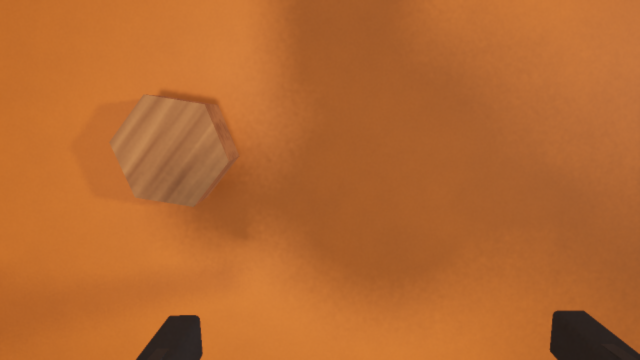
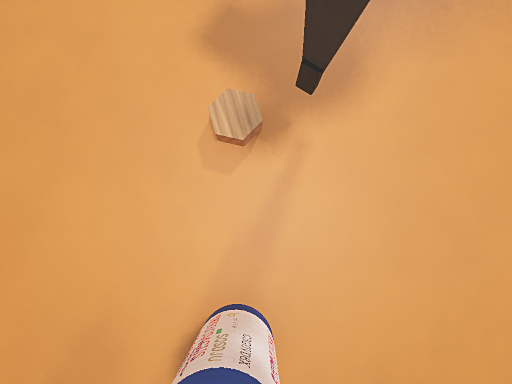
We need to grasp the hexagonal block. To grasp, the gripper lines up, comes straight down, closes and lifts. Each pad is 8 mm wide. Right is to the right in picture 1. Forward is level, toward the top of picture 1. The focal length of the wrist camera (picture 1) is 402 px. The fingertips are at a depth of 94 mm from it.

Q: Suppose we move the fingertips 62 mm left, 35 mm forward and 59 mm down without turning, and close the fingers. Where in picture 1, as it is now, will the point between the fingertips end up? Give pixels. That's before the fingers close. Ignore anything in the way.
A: (187, 154)

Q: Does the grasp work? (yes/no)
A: yes

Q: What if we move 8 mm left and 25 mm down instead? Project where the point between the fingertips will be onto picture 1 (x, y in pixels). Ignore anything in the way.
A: (337, 286)

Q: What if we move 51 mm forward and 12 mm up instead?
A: (388, 112)

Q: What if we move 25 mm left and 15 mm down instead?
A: (276, 302)

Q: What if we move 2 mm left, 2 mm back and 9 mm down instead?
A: (363, 320)

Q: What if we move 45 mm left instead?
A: (183, 331)
